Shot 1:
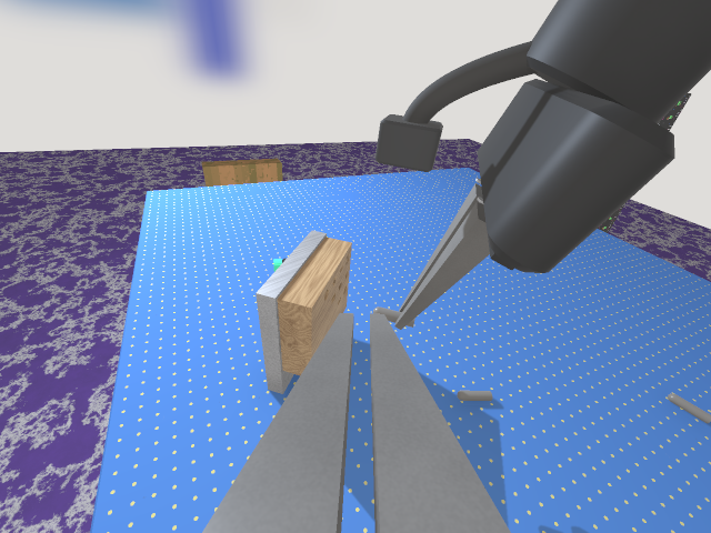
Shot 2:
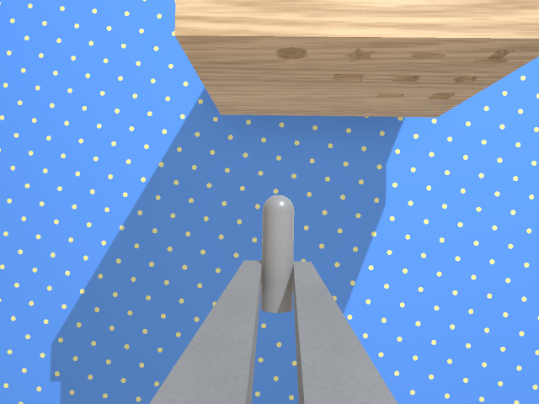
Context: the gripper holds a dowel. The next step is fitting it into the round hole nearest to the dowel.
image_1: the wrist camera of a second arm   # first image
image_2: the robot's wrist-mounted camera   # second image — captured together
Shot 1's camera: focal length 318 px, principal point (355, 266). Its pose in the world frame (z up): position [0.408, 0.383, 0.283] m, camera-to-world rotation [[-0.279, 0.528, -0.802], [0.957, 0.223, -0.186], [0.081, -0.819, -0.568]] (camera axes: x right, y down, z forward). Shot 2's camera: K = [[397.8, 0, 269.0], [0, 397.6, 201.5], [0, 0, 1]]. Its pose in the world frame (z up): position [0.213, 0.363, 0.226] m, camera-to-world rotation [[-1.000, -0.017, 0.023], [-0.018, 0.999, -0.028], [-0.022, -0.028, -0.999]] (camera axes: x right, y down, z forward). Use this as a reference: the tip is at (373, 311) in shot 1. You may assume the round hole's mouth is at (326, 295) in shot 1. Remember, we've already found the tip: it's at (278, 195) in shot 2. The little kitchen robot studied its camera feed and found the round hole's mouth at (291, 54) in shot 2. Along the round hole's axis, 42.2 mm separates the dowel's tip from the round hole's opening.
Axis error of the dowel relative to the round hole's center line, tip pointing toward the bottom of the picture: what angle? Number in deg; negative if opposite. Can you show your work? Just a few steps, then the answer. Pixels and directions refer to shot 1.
Tip at (373, 311)
30 mm back along its center line: (409, 320)
If it were straight, that would be at (409, 320)
The difference has a component of 0.0 px toward the bottom of the picture
At about 1.25 px/mm, that's 0.0 / 1.25 = 0.0 mm
Its back end leans asin(0.0 / 30) = 0° that way
Final answer: 0
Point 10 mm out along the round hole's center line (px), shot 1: (337, 297)
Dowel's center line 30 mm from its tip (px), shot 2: (276, 295)
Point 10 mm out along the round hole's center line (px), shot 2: (291, 87)
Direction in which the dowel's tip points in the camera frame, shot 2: [0.02, -1.00, 0.03]
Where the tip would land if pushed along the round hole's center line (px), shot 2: (281, 56)
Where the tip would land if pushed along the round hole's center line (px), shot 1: (325, 298)
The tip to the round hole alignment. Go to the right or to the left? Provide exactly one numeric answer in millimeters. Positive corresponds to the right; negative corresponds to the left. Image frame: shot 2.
+3.2
